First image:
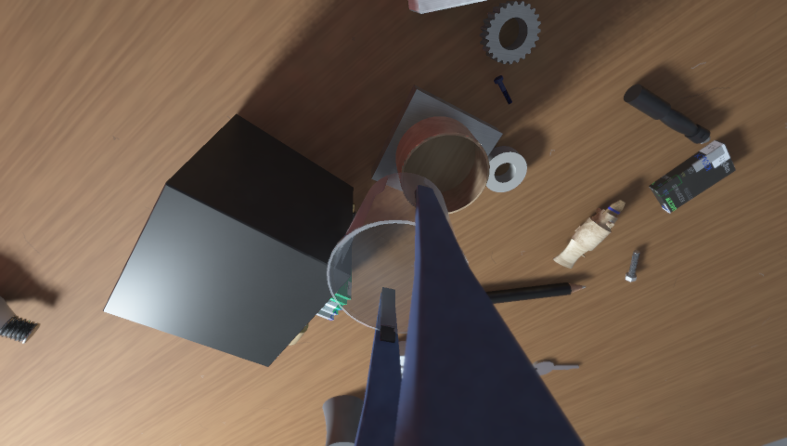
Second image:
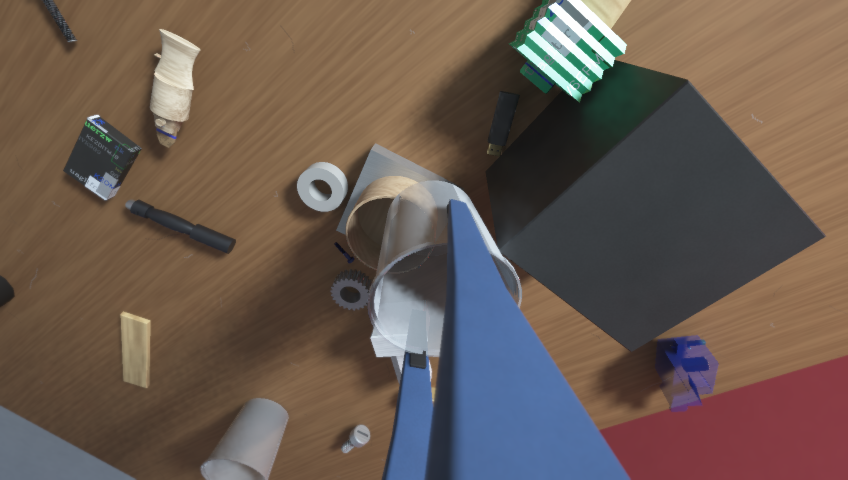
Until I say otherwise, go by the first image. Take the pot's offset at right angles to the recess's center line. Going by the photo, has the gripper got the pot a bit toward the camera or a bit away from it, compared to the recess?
A bit away from the camera, 7.5 mm.

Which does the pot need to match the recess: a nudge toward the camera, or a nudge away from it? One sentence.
It needs a nudge toward the camera.

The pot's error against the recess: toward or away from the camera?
Away

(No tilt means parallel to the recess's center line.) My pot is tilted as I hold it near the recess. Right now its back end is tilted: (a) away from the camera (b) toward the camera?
b

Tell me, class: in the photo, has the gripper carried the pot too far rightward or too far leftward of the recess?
It has carried it too far leftward.

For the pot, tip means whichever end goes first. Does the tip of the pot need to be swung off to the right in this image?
No.

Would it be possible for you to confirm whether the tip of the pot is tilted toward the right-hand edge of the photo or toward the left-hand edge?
It is tilted toward the right-hand edge.
